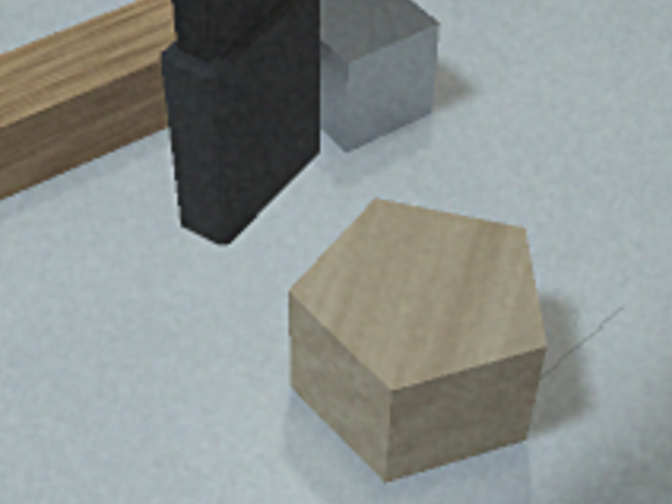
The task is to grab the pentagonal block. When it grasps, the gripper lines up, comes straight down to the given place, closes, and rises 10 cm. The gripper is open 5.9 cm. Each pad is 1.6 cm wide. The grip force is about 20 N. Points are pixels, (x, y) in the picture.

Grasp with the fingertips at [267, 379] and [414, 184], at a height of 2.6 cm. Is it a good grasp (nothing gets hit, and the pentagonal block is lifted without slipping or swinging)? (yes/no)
yes
